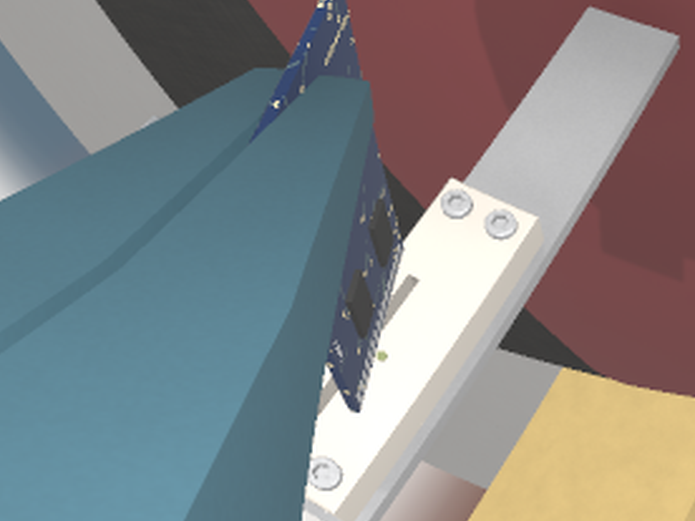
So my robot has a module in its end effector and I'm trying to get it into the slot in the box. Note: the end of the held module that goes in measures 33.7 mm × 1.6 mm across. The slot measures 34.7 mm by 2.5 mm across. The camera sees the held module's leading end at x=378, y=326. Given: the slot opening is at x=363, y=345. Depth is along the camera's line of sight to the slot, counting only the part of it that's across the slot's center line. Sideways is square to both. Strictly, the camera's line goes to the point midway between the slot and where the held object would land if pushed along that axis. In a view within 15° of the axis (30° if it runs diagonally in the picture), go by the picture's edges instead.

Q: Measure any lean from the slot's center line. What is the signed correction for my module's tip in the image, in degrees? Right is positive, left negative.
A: 7°
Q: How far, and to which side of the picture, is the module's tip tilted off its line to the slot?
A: 7° to the left
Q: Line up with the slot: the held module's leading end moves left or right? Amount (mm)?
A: left, 4.1 mm
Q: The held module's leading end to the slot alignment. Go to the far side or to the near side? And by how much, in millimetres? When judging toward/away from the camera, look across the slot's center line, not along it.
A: far side, 7.4 mm
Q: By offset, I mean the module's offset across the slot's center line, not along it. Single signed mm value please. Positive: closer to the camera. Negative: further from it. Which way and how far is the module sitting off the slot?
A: 7.4
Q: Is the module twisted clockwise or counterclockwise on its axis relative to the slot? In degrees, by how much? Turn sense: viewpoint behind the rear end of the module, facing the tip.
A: counterclockwise, 23°
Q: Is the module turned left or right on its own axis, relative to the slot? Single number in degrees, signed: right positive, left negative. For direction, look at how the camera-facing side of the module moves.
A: 23
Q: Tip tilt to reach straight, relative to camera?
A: 4° away from the camera.
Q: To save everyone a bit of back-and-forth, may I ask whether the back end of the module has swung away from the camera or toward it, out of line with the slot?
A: Away
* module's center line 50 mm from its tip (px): x=312, y=126
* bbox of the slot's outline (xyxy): [304, 273, 419, 420]
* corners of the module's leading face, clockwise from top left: x=395, y=247, x=404, y=249, x=360, y=413, x=349, y=411
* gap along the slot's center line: 18.2 mm
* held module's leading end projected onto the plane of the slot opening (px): x=404, y=365
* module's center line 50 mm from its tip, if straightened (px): x=281, y=164
